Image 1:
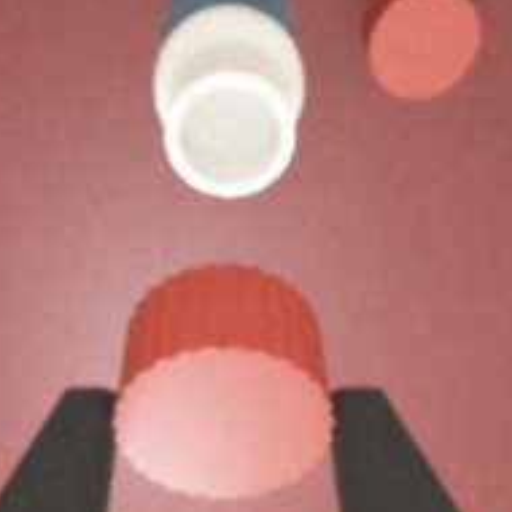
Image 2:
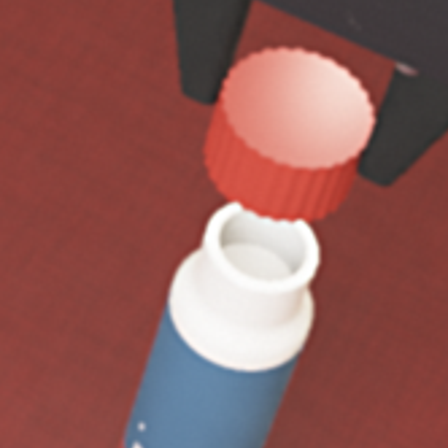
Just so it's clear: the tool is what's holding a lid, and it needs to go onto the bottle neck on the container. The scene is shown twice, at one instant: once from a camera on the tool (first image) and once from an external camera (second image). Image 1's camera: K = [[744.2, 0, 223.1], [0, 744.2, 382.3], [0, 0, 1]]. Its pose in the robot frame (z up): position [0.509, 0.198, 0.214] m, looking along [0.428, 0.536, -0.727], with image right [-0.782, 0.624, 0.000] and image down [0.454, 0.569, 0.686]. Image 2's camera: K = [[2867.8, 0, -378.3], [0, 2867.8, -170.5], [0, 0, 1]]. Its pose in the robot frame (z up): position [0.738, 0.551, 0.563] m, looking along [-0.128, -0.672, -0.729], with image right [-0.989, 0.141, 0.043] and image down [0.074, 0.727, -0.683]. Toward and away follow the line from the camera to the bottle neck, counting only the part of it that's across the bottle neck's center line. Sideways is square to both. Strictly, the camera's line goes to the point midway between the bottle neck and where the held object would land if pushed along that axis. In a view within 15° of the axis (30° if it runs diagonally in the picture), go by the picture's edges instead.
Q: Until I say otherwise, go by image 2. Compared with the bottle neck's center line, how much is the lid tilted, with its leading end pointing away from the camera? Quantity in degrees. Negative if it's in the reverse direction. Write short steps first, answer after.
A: Leading end at [278, 162]
10 mm back along its center line: [289, 130]
If it were straight, that would be at [289, 130]
The difference has a component of 0.0 px closer to the camera
At about 4.14 px/mm, that's 0.0 / 4.14 = 0.0 mm
Its back end leans asin(0.0 / 10) = 0° that way
So: 0
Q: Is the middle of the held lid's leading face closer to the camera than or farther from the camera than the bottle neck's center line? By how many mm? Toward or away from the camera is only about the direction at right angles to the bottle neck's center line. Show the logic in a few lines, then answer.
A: Image 2: leading end at [278, 162], bottle neck at [262, 244]
Image 1: leading end at [223, 343], bottle neck at [229, 138]
Let g be the gap along the axis, d the offset away from image 2's camera, and s the offset to the right in image 2
s ≈ -2.4 mm
In image 2 it looks 15.4 mm out along the axis: 0.61 g + 0.79 d = 15.4
In image 1 it looks 27.8 mm out along the axis: 0.42 g - 0.9 d - 0.09 s = 27.8
Solving: g = 40.5 mm, d = -11.8 mm
So: Closer, 11.8 mm
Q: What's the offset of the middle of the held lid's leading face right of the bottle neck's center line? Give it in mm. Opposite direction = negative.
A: -2.4
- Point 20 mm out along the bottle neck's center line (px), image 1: [230, 197]
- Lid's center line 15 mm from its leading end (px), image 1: [223, 419]
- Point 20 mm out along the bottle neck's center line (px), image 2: [283, 185]
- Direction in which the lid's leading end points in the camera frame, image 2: [-0.04, 0.68, 0.73]
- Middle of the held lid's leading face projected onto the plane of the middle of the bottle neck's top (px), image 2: [235, 284]
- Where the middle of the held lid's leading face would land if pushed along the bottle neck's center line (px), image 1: [223, 200]
